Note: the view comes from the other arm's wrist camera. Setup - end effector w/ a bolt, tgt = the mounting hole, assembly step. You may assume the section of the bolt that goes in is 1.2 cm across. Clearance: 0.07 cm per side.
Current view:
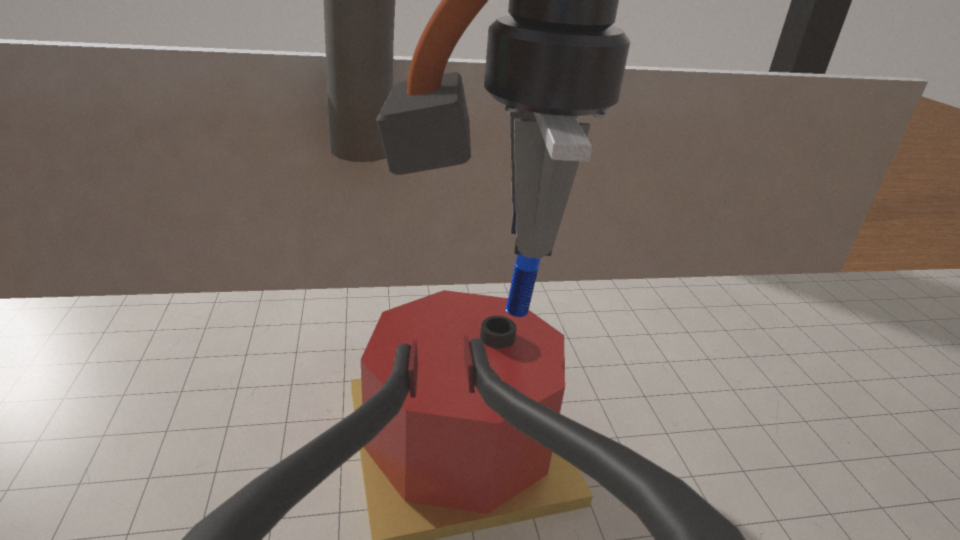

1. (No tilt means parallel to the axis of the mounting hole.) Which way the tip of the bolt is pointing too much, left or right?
It points too much to the left.

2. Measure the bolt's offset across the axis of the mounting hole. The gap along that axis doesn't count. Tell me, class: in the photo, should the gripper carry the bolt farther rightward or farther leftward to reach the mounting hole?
It should carry it farther leftward.

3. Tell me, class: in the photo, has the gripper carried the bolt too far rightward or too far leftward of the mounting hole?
It has carried it too far rightward.

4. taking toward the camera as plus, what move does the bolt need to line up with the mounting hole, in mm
+3 mm

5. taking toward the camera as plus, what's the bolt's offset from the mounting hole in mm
-3 mm
